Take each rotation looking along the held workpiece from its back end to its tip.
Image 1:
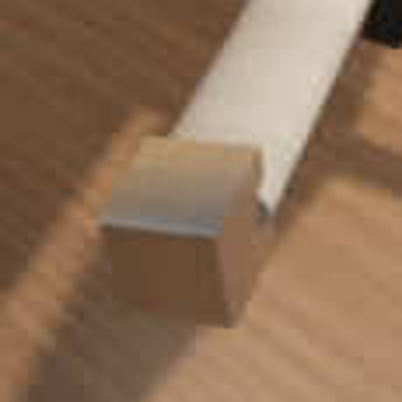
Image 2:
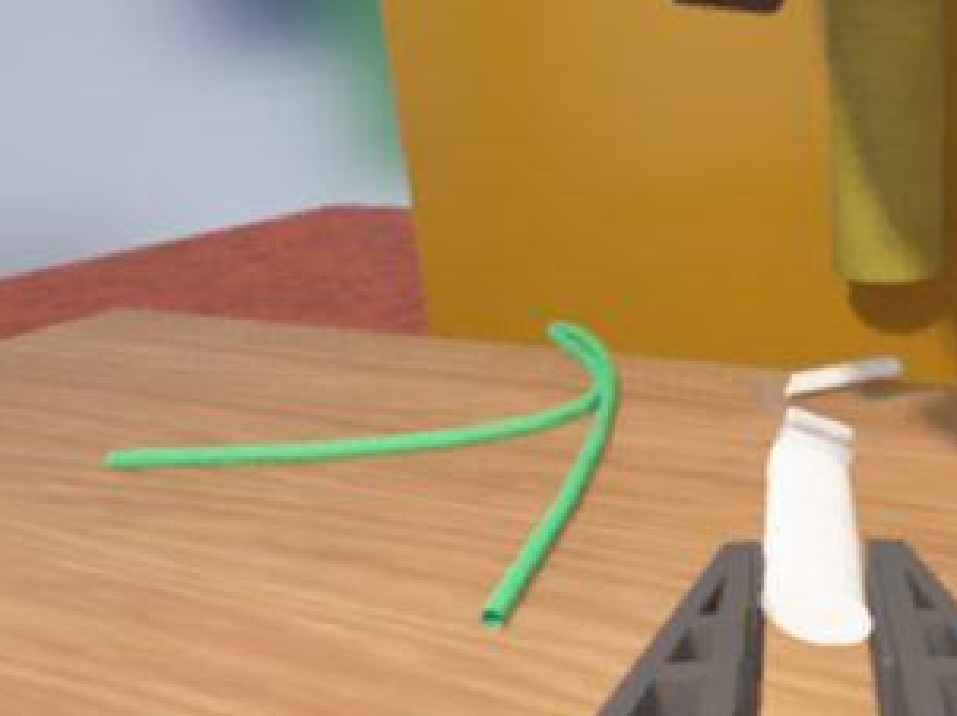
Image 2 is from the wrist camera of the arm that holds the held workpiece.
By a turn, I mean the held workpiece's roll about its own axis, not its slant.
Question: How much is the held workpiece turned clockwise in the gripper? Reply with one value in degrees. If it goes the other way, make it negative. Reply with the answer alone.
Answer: 21
